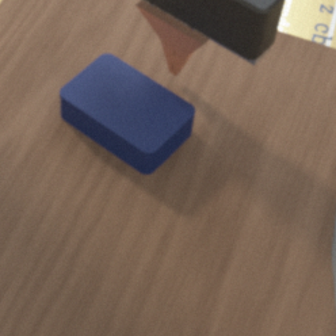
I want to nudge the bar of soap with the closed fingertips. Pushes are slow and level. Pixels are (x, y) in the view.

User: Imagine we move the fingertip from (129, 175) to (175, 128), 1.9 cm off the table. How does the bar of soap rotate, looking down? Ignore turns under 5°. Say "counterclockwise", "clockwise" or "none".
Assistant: counterclockwise
